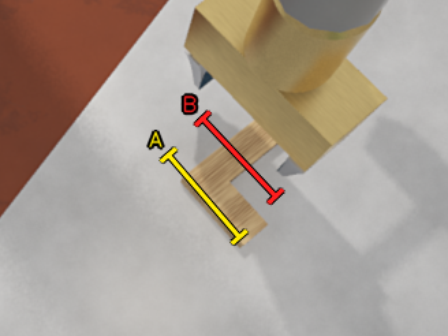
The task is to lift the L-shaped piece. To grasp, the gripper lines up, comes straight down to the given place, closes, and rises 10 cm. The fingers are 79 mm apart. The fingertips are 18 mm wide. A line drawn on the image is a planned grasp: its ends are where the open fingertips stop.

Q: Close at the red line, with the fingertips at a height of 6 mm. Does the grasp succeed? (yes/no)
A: yes
